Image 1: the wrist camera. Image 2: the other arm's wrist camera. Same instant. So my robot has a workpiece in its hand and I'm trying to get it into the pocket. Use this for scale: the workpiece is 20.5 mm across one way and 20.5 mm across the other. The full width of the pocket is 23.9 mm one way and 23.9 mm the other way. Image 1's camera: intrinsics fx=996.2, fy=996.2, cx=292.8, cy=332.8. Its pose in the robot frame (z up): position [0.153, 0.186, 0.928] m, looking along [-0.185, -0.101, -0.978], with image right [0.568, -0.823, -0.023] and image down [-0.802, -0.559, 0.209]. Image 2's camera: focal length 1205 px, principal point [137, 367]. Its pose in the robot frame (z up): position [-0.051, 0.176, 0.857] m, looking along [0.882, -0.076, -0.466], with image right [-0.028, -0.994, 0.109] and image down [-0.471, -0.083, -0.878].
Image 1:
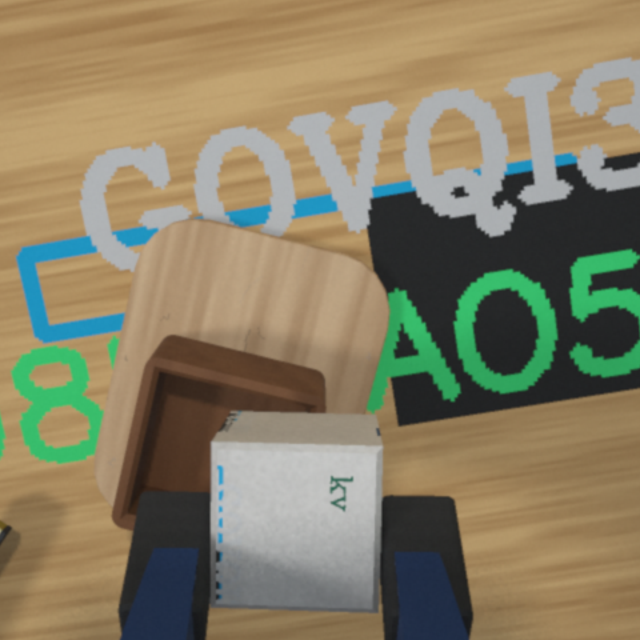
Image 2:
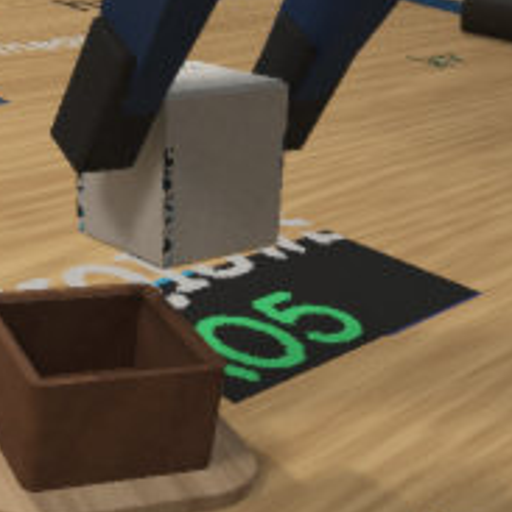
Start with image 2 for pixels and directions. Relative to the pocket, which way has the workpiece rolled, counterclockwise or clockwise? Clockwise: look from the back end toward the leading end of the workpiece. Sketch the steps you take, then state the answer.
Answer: Across its leading end, its midline runs from [122, 251] to [227, 231]
Matched to the pocket, that would run from [115, 247] to [235, 234]
So it's rolled about 13° counterclockwise
Answer: Counterclockwise

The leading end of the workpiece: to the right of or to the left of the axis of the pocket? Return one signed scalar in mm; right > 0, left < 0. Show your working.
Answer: Leading end at [176, 241], pocket at [97, 329]
Gap along the axis ≈ 11.0 mm
Pushed straight in, it lands at [167, 309]
Its miss has a component of 66.7 px right
Scale that way ≈ 6.92 px/mm
Offset = 66.7 / 6.92 = 9.6 mm
Answer: +9.6

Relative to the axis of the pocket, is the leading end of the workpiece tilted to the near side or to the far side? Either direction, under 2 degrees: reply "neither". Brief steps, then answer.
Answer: If it were straight, the workpiece would be seen about 68° from end-on
It's seen about 73° from end-on
Its back end leans 73 - 68 = 5° to the far side, so its leading end points to the near side
Answer: Near side

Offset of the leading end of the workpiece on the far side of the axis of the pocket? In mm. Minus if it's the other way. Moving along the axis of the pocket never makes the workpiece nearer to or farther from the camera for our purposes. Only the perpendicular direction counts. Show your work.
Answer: Image 2: leading end at [176, 241], pocket at [97, 329]
Image 1: leading end at [302, 482], pocket at [217, 463]
Let g be the gap along the axis, d the offset away from image 2's camera, and s the offset to the right in image 2
s ≈ 9.6 mm
In image 2 it looks 13.8 mm out along the axis: 0.9 g + 0.44 d - 0.01 s = 13.8
In image 1 it looks -0.6 mm out along the axis: 0.35 g - 0.86 d + 0.36 s = -0.6
Solving: g = 11.0 mm, d = 9.2 mm
Answer: +9.2

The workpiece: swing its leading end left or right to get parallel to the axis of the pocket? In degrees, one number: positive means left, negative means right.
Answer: +5

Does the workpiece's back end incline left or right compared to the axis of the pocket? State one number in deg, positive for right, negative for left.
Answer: -5
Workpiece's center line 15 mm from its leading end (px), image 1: [298, 510]
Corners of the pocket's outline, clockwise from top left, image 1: [158, 372], [311, 409], [274, 551], [126, 515]
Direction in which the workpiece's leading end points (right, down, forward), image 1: [0.05, -0.09, 1.00]
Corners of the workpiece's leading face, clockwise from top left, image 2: [84, 235], [187, 216], [270, 247], [163, 269]
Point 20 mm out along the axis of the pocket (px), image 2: [111, 196]
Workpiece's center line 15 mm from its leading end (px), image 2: [179, 137]
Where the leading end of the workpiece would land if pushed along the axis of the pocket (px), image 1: [303, 457]
